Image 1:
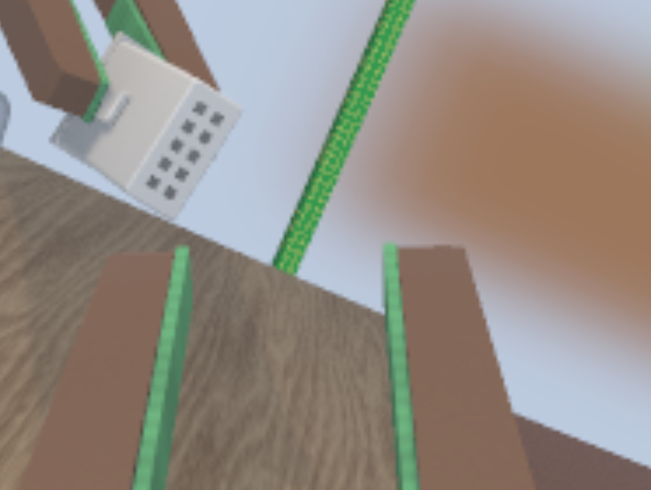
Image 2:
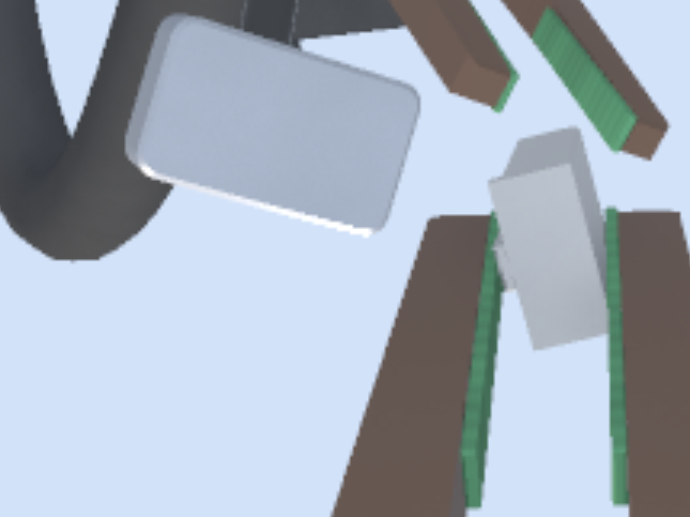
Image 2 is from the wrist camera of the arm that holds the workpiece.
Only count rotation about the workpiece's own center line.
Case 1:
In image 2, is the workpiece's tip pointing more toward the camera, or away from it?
Away

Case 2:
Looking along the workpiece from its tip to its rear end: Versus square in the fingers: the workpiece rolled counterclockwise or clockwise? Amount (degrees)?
Clockwise, 13°

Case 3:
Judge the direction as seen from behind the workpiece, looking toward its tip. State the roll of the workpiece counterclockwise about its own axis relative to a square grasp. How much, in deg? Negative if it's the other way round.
13

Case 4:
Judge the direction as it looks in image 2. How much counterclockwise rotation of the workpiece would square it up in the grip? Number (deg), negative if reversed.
-13

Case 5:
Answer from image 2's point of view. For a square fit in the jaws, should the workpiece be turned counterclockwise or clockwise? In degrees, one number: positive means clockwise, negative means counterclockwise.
13
